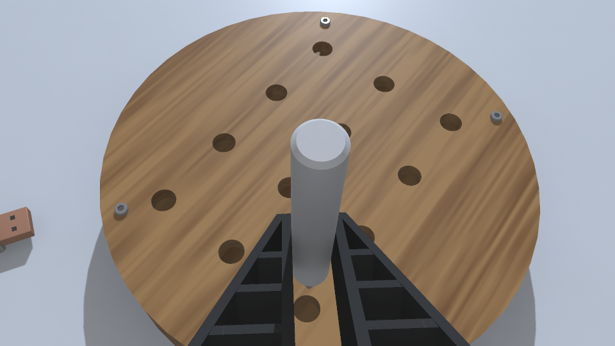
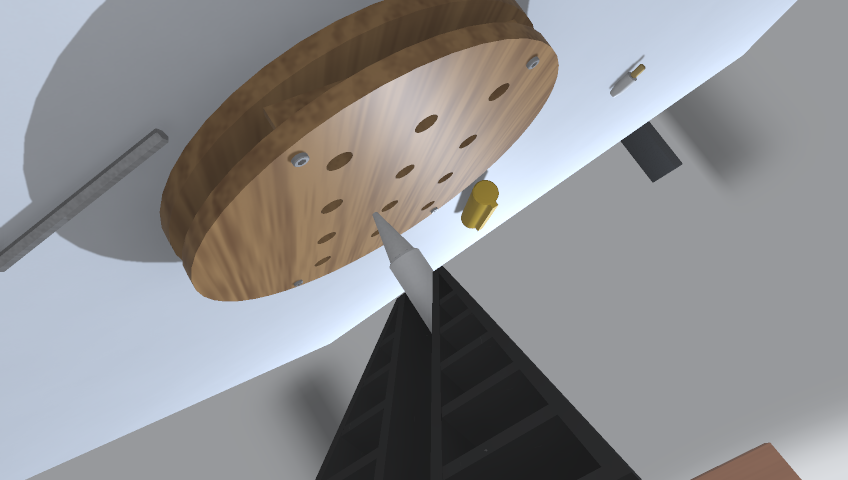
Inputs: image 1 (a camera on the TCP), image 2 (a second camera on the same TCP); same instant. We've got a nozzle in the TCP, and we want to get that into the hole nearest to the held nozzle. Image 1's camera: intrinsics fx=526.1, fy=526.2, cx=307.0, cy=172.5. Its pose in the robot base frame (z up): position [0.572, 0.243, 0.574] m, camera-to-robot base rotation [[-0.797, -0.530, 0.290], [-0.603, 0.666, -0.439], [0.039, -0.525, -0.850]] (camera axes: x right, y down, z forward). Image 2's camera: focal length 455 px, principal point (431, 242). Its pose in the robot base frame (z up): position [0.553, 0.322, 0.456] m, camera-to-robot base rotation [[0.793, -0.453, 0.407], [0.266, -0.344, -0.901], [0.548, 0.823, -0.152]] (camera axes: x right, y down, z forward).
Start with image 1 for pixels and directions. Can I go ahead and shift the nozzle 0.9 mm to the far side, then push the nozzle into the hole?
Not yet. That move goes the wrong way. Tilt the nozzle's rear end 3° to the far side, pivoting on its tip. Shift the nozzle 0.9 mm to the near side. Then slide it straight in.
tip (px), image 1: (308, 286)
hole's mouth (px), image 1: (306, 308)
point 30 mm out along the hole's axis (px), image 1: (310, 277)
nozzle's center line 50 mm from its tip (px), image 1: (314, 219)
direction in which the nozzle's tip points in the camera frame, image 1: [-0.02, 0.49, 0.87]
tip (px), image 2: (374, 213)
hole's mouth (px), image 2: (339, 161)
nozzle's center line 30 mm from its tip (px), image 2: (428, 294)
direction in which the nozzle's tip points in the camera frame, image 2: [-0.55, -0.81, 0.20]
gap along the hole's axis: 19.9 mm
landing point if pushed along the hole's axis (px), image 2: (341, 161)
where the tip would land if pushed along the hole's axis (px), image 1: (306, 306)
